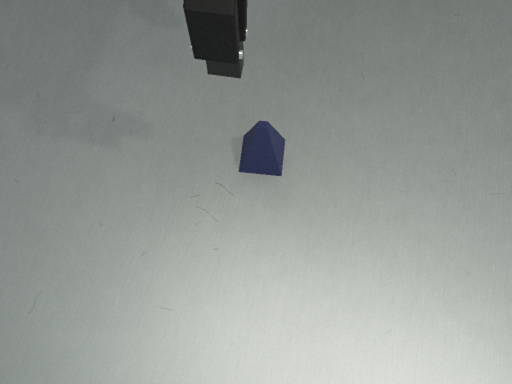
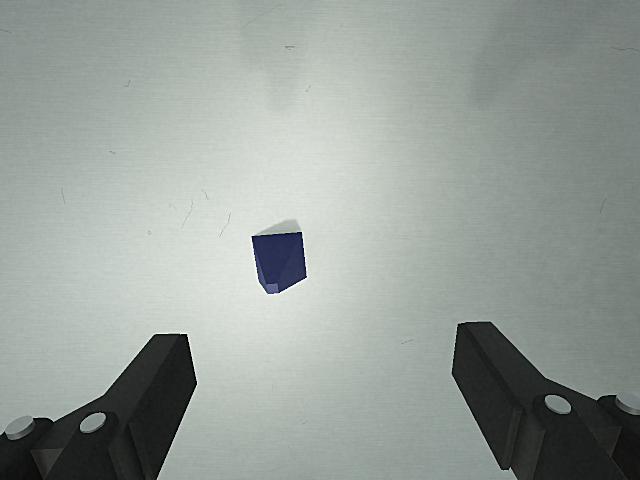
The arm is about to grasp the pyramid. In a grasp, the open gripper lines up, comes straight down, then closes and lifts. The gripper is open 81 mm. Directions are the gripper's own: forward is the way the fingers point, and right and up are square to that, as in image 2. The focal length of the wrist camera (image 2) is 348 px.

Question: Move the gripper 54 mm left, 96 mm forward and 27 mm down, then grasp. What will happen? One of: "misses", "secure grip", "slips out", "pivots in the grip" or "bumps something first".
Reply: secure grip

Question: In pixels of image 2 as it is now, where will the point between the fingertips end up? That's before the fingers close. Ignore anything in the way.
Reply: (229, 287)

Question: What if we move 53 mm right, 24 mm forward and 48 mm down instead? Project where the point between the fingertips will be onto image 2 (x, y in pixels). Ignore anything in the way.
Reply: (449, 402)

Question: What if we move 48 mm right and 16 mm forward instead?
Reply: (459, 318)

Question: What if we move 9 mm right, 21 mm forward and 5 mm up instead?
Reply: (345, 303)

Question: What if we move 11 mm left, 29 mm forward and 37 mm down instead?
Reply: (298, 380)

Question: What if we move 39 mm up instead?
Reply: (318, 235)

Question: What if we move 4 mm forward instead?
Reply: (323, 345)

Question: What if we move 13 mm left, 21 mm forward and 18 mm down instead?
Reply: (290, 358)
